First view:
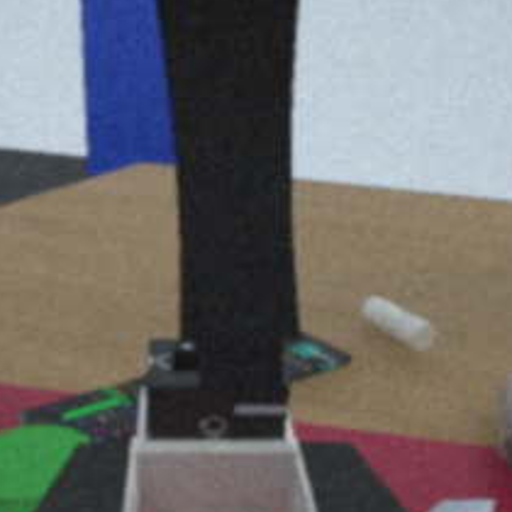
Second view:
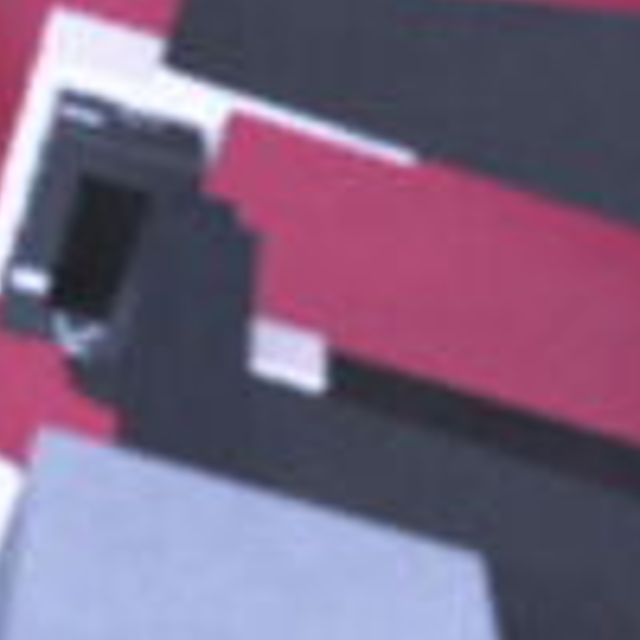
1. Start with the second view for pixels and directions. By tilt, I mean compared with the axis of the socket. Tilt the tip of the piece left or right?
Left
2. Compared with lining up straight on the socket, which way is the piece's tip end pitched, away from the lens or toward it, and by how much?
Toward the lens, 4°
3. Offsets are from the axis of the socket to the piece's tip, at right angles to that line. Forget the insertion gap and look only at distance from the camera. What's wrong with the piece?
Too close to the camera.
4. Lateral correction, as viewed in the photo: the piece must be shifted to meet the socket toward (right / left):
Left
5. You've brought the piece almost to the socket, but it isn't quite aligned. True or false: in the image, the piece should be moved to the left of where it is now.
True
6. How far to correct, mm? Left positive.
7.1 mm
